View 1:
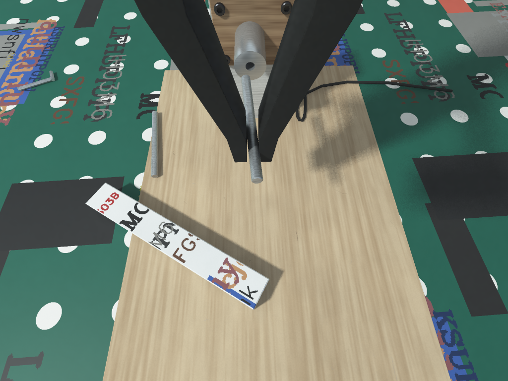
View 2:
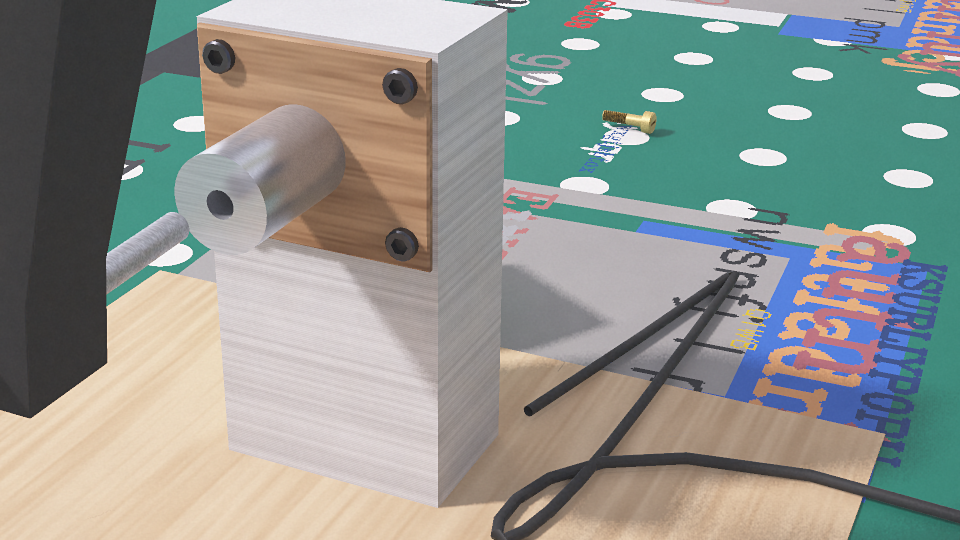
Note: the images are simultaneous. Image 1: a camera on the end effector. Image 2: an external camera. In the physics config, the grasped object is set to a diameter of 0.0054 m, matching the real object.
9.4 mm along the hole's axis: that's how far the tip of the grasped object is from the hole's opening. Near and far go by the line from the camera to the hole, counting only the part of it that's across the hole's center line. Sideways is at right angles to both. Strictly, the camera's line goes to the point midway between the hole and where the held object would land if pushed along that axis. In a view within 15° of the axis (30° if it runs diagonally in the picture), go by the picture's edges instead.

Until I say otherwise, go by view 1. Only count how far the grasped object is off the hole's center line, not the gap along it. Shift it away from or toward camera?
Toward
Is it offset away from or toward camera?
Away
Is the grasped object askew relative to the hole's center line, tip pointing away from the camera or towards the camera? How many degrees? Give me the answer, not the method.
2 degrees away
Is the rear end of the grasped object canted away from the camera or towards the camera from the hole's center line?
Towards
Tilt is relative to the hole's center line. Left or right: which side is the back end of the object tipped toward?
Right
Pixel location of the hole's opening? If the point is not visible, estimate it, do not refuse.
(250, 66)
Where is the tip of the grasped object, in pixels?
(245, 78)
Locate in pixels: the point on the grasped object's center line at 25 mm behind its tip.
(249, 108)
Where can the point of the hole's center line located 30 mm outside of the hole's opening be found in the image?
(250, 102)
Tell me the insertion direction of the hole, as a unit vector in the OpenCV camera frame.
[-0.02, -0.90, 0.44]
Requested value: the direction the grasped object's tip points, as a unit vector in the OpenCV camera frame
[-0.09, -0.88, 0.47]
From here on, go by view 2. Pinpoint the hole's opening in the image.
(220, 205)
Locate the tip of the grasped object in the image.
(176, 225)
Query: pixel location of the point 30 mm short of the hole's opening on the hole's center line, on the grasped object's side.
(117, 271)
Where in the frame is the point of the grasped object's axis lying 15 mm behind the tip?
(130, 257)
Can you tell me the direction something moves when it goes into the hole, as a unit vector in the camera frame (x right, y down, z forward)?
[0.41, -0.40, 0.82]
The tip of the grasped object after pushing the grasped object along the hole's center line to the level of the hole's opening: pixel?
(207, 206)
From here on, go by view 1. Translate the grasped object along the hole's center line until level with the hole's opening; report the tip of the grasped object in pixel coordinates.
(245, 67)
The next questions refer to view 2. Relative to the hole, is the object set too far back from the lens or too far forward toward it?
Too far back from the lens, 2.8 mm.
